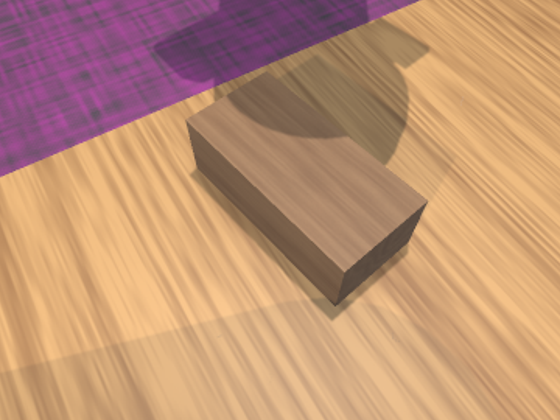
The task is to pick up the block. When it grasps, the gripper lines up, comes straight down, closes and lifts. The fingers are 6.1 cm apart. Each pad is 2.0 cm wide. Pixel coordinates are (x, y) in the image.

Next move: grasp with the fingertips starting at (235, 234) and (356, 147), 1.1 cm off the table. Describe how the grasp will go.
It's held firmly, and lifts cleanly.
